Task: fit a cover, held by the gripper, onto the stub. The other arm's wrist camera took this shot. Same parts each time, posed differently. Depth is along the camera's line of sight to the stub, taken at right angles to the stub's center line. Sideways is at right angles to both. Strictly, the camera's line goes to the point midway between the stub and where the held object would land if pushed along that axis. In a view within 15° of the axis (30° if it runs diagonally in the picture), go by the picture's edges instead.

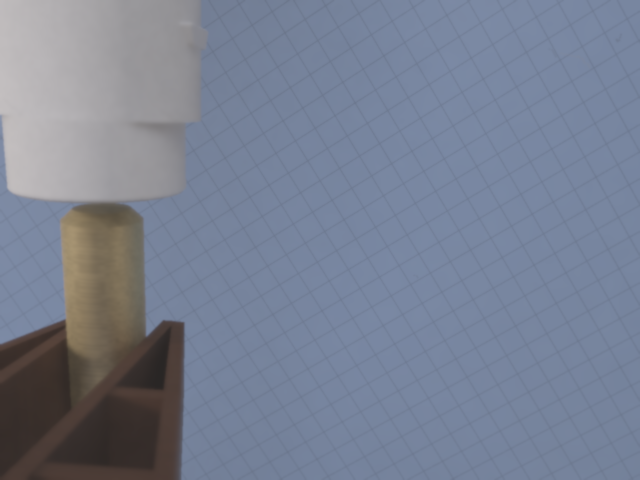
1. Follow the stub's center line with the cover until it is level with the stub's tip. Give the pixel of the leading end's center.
(102,208)
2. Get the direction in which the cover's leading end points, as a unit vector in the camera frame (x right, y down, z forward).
[-0.05, 0.97, 0.25]

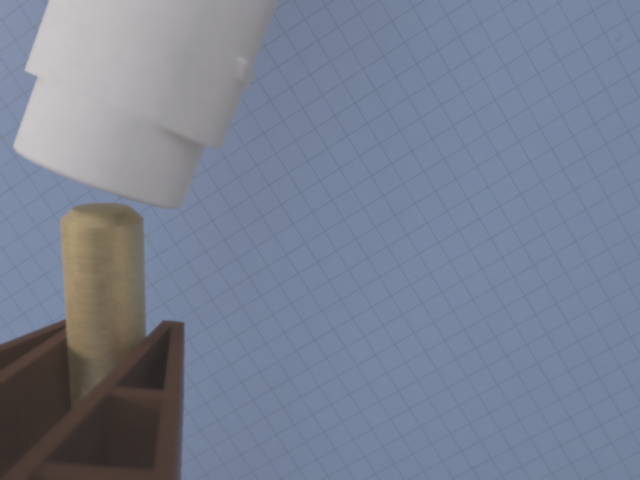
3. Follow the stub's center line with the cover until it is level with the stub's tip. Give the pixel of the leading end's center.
(103,207)
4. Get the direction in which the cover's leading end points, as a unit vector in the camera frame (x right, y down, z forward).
[-0.38, 0.92, 0.09]

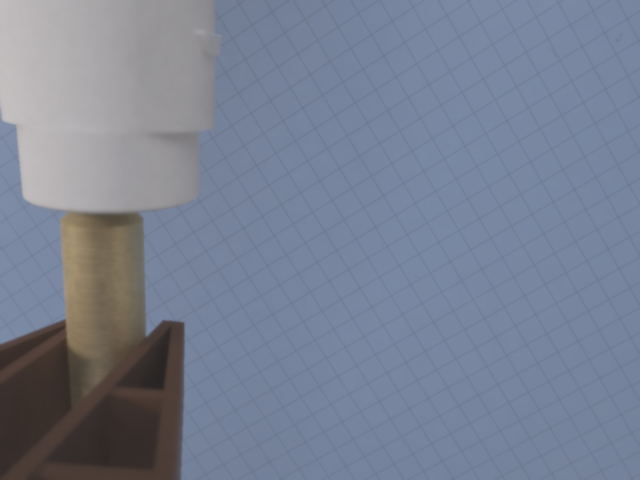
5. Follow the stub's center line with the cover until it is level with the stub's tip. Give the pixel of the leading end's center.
(116,208)
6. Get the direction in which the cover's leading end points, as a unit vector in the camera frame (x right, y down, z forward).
[-0.06, 0.96, 0.28]
